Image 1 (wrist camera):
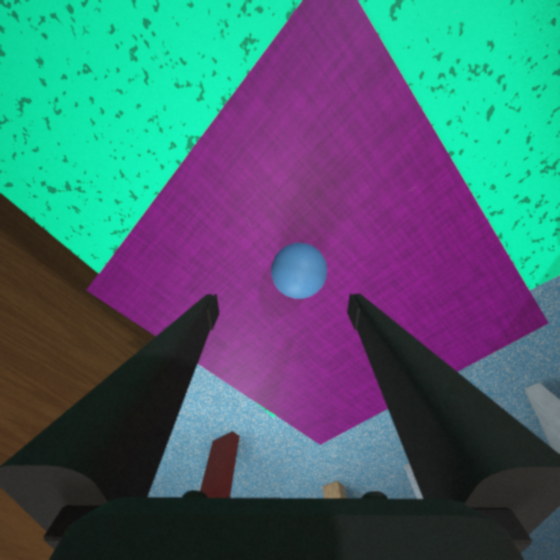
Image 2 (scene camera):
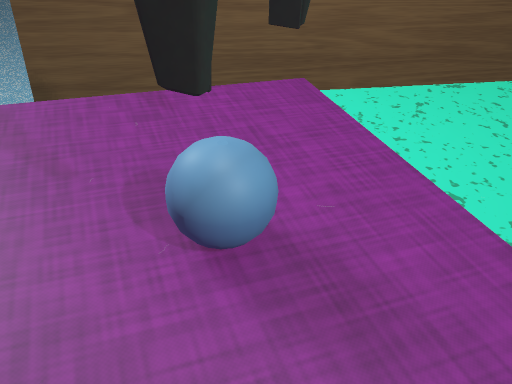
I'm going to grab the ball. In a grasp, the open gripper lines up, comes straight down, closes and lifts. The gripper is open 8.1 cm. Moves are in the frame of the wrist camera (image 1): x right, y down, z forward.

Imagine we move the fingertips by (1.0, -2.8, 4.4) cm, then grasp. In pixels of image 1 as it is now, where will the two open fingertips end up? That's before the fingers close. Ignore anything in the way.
(244, 263) and (344, 263)

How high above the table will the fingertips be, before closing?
2.7 cm

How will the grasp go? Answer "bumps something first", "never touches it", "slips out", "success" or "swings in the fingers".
success

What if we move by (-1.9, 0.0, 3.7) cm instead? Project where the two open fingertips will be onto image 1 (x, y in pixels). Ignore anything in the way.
(207, 298) and (310, 298)
